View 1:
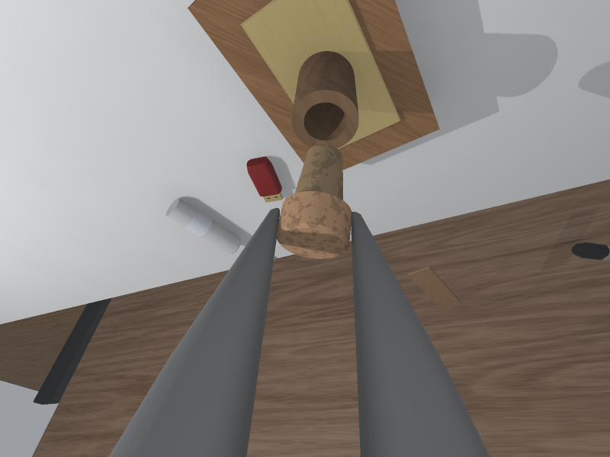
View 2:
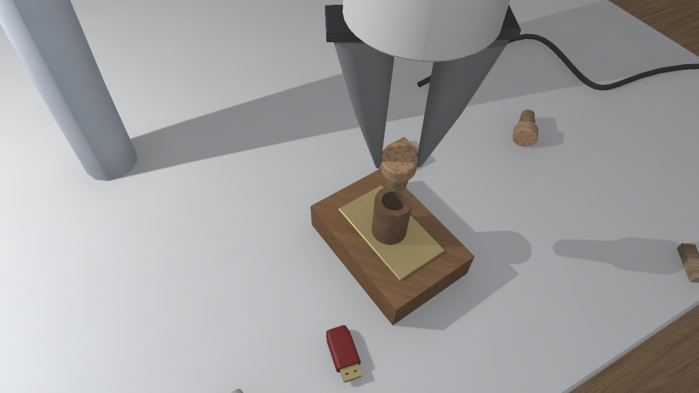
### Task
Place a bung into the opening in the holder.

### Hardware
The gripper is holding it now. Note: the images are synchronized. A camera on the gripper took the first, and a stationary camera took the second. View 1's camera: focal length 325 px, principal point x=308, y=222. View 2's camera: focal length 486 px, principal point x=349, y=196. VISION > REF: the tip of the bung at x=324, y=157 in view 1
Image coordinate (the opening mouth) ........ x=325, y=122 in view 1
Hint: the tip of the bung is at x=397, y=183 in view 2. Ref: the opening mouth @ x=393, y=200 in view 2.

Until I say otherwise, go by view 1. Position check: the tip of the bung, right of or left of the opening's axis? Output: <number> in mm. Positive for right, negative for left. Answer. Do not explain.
0.2
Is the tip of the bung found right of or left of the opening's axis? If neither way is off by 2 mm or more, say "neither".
neither
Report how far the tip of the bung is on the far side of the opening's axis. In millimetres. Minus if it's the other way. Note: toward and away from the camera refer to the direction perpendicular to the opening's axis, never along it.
1.5
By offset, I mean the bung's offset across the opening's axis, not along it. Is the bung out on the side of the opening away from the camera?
Yes
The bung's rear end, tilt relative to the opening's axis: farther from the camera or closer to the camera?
Farther
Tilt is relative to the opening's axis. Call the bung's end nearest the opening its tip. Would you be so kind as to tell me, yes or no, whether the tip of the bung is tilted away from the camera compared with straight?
No
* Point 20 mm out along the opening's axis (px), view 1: x=324, y=150
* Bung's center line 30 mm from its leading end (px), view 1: x=314, y=225
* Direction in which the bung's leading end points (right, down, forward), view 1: [0.14, -0.86, 0.49]
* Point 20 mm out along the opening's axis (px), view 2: x=396, y=183
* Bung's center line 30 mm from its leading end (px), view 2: x=399, y=162
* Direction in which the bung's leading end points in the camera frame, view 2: [0.05, 0.43, 0.90]
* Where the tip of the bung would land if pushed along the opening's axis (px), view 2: x=394, y=202
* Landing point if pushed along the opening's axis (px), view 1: x=325, y=125
